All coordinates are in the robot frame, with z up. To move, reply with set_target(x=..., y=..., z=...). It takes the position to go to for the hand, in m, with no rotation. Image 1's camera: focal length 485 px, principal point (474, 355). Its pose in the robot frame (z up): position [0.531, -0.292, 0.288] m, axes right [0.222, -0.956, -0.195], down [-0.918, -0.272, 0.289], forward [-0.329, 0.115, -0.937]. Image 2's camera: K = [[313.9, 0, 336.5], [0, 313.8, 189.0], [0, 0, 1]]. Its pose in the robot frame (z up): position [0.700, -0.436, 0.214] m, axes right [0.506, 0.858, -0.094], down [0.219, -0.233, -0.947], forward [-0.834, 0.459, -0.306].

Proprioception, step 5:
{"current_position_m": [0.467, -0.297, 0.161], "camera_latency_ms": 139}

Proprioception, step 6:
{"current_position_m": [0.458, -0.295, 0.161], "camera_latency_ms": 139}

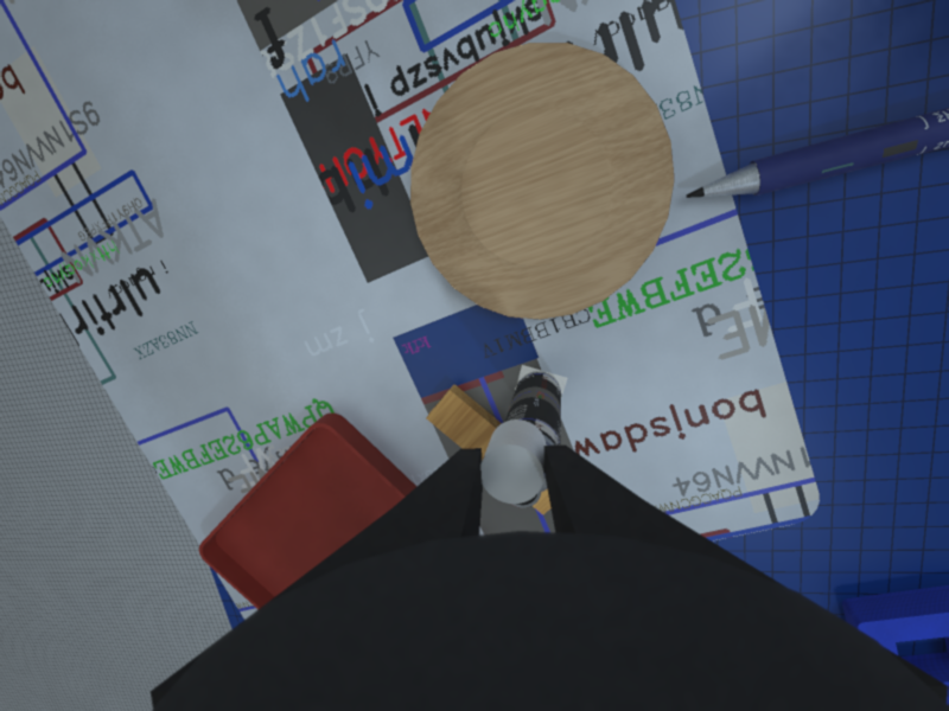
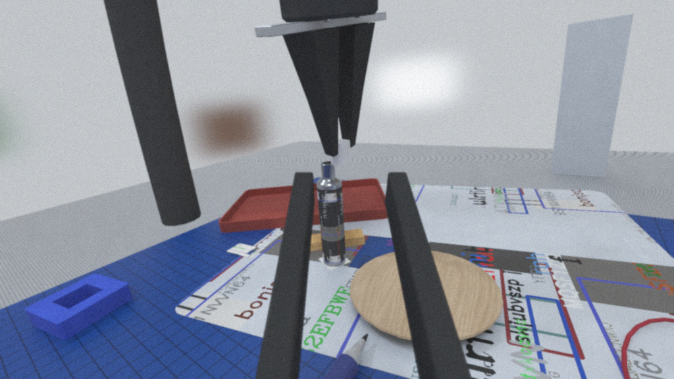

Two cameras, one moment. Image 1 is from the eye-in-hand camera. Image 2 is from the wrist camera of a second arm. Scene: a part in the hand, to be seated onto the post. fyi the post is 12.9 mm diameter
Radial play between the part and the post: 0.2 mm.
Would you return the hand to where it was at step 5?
set_target(x=0.467, y=-0.297, z=0.161)
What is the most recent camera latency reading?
139 ms
